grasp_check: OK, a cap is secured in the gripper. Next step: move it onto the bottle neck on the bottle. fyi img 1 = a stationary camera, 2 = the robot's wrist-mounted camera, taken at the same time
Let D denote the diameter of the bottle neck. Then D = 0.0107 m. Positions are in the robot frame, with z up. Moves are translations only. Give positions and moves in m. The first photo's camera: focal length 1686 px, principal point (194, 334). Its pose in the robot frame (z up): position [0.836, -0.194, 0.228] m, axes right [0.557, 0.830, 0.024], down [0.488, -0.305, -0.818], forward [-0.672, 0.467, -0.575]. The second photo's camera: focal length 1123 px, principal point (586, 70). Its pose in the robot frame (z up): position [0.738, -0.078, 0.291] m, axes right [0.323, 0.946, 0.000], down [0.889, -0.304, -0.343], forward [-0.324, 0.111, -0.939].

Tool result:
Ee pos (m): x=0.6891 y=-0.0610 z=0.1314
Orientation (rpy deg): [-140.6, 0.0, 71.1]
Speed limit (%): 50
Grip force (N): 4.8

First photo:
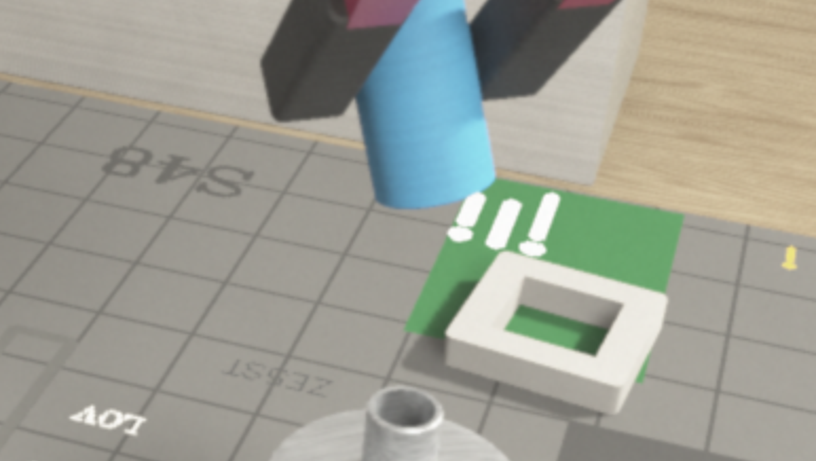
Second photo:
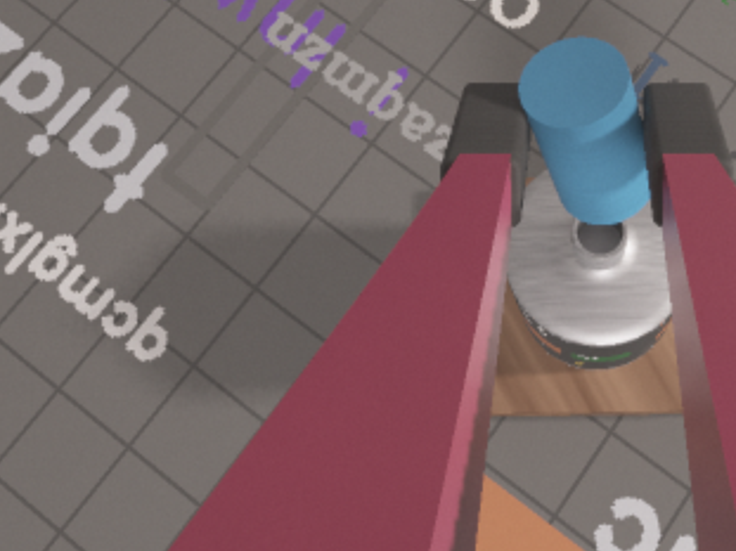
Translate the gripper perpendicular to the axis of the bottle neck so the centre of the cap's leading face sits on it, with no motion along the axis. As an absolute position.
x=0.6892 y=-0.0617 z=0.1314
